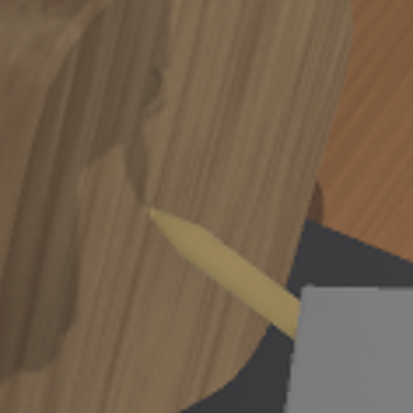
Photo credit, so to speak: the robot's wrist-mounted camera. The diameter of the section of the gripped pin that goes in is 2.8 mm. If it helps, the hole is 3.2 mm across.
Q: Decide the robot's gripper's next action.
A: Tilt the gripped pin's tail end 15° up in the image and 15° toward the camera, pivoting on its tip. Shift the gripped pin 8.7 mm up in the image and 5.7 mm toward the camera. Then push it straight in.

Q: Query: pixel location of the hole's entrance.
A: (155, 89)

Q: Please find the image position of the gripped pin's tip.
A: (146, 207)

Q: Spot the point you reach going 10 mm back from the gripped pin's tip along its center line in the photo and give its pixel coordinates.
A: (250, 285)

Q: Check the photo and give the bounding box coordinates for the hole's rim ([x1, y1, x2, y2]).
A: [143, 69, 166, 108]

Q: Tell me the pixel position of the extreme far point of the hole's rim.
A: (163, 93)

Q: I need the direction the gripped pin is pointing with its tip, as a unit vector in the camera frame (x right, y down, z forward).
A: [-0.79, -0.60, -0.13]

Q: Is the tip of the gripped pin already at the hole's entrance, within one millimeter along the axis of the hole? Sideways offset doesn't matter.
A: yes

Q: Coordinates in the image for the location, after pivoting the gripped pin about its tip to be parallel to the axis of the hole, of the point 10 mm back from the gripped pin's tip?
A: (258, 254)

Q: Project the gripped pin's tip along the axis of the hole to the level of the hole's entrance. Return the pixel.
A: (143, 206)
